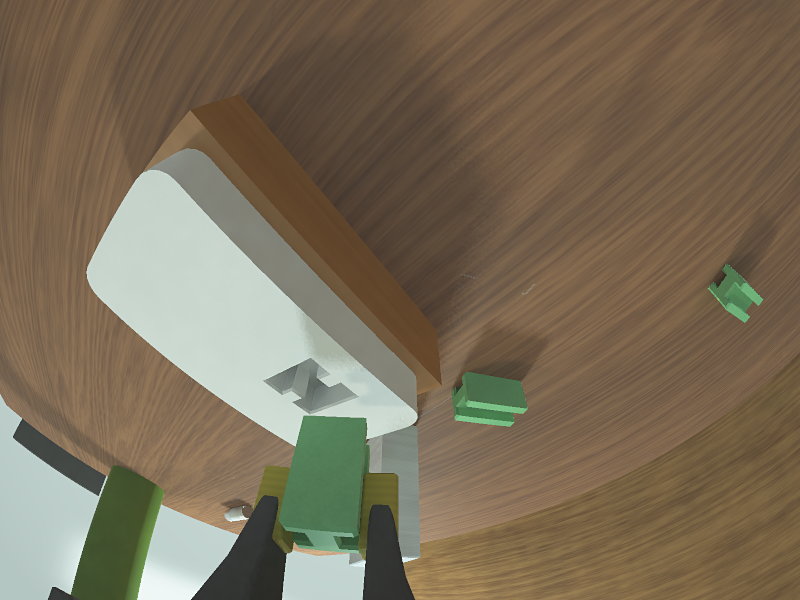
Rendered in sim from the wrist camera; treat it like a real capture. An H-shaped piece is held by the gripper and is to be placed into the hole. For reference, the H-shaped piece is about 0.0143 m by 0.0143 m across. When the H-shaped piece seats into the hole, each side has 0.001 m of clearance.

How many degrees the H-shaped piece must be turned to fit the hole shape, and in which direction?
34° counterclockwise
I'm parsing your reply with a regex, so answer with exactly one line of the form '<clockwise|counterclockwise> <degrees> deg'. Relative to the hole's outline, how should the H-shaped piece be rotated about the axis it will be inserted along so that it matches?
counterclockwise 34 deg
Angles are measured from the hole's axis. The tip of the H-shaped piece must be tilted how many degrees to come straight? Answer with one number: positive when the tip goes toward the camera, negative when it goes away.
+8°
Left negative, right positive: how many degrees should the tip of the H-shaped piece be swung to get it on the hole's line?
-2°
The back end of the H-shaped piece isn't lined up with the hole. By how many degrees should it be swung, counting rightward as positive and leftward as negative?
+2°
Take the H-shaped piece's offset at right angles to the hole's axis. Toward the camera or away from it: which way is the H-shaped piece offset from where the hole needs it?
Away
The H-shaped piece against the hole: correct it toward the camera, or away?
toward the camera
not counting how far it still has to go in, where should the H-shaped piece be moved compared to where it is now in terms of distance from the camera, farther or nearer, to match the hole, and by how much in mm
nearer, 2.9 mm
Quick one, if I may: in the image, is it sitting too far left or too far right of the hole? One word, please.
right
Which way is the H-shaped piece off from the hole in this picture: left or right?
right
